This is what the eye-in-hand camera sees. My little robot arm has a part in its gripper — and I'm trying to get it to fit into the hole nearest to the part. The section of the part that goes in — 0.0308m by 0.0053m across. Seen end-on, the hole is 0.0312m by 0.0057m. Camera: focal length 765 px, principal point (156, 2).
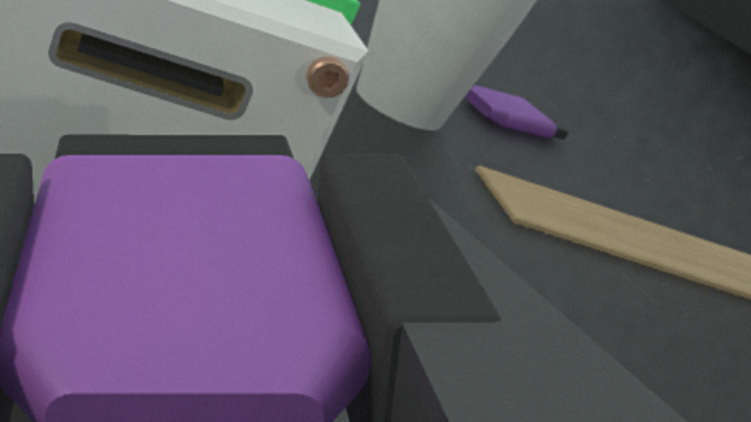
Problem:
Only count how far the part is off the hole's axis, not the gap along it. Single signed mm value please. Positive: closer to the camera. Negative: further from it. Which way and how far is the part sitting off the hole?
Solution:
-2
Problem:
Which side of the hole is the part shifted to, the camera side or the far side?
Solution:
The far side, 2 mm.
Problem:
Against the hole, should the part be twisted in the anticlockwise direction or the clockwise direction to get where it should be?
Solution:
clockwise
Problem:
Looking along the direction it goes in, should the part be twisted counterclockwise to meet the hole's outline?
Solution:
No.
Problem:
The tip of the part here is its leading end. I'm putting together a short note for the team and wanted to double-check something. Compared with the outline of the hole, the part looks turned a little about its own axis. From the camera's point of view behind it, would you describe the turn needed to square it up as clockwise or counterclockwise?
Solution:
Clockwise
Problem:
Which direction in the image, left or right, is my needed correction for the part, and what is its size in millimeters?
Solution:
Left, 3 mm
